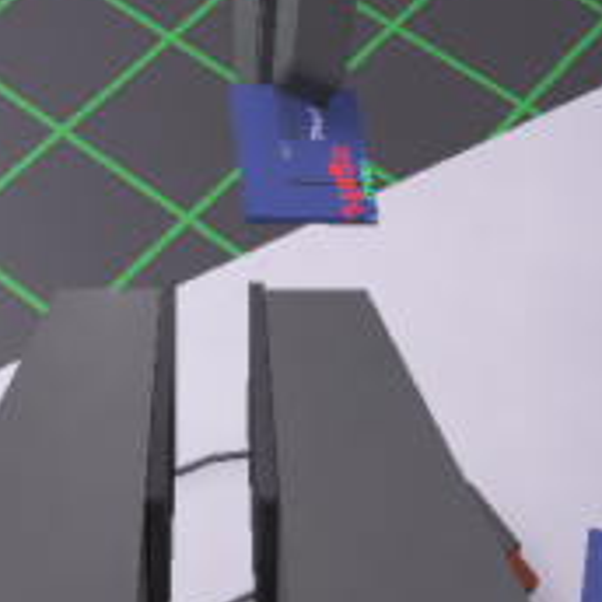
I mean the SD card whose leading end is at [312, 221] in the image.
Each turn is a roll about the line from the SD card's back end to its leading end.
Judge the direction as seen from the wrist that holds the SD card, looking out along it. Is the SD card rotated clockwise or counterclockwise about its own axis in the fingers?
clockwise
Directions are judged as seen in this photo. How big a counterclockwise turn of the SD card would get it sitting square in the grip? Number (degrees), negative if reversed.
-21
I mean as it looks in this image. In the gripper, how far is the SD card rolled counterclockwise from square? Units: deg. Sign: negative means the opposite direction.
21
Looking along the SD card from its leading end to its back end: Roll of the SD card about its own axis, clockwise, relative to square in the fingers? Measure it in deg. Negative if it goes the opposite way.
-21
